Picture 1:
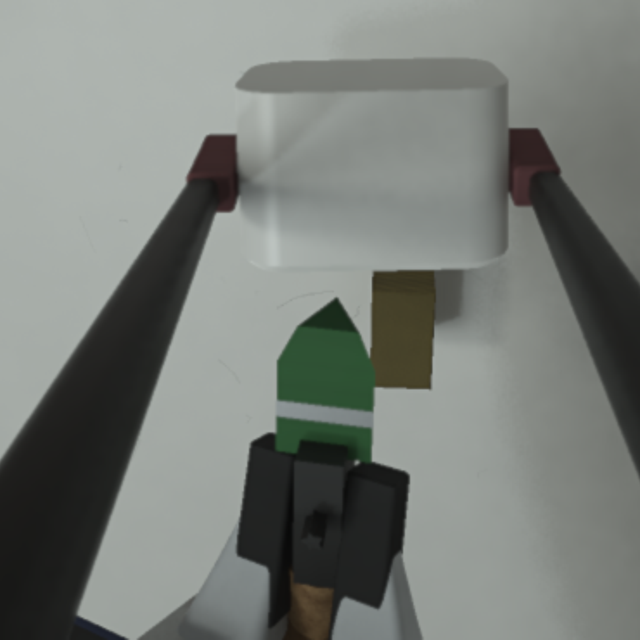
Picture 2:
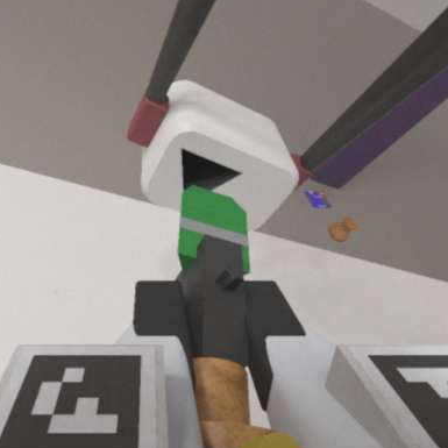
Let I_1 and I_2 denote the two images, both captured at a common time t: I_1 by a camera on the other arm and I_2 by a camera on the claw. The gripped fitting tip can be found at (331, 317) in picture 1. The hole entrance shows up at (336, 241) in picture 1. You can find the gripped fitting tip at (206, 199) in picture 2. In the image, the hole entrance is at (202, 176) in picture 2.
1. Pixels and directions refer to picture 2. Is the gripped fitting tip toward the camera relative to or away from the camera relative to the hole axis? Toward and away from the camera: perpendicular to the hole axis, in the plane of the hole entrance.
Toward
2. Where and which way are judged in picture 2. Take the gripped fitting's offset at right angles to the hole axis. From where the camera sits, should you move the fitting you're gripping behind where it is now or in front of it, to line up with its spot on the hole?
Behind
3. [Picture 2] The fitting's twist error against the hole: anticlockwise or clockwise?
The twist error is anticlockwise.
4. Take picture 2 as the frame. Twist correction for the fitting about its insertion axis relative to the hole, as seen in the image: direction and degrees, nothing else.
clockwise 7°
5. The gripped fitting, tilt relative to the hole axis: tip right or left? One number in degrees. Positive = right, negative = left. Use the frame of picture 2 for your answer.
+7
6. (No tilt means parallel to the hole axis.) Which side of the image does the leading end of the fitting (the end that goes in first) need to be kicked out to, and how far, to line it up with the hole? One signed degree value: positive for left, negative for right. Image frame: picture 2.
7°
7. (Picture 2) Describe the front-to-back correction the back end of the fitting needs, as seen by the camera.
Leaning toward the camera
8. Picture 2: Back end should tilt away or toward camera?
toward
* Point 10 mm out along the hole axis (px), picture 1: (337, 297)
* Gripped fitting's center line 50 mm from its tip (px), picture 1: (325, 550)
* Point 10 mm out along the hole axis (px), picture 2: (206, 198)
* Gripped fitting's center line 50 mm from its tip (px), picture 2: (202, 394)
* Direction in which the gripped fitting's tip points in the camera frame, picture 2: [0.11, -0.79, 0.60]
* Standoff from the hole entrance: 12.9 mm
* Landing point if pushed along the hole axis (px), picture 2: (202, 171)
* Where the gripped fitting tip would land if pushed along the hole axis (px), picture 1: (329, 245)
